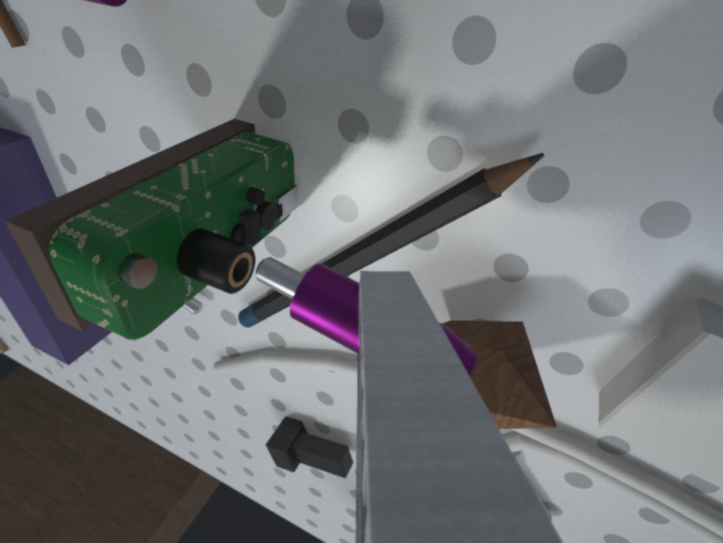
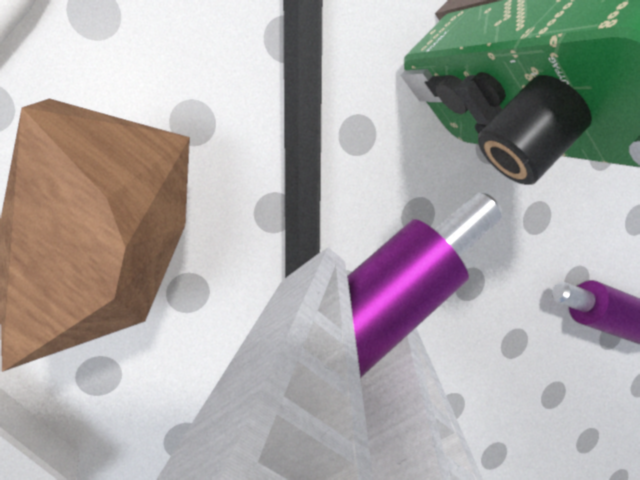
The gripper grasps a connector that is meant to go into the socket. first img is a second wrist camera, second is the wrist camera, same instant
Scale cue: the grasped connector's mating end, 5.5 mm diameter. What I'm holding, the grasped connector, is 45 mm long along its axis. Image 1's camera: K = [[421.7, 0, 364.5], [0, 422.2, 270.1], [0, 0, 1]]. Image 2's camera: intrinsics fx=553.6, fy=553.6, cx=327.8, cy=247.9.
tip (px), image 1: [261, 267]
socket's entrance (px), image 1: [240, 269]
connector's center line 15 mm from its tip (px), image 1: [324, 300]
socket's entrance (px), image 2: [505, 160]
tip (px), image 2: [491, 203]
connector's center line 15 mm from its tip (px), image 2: [418, 268]
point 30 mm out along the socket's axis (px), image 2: [365, 305]
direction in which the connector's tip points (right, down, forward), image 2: [0.75, -0.64, 0.14]
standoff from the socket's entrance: 6 mm
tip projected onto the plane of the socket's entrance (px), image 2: [517, 176]
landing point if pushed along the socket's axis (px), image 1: [238, 258]
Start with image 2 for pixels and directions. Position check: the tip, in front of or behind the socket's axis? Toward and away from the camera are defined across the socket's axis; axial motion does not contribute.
behind
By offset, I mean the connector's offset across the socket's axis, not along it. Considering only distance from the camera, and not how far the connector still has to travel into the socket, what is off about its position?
It is too far from the camera
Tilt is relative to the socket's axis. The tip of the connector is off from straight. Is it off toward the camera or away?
away
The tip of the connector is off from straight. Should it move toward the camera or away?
toward
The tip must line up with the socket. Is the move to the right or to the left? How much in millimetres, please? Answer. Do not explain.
3 mm left
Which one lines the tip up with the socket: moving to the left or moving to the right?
left
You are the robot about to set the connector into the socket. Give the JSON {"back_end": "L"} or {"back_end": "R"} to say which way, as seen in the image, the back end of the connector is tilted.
{"back_end": "L"}
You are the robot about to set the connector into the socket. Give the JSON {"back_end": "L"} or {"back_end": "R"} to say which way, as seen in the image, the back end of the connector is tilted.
{"back_end": "L"}
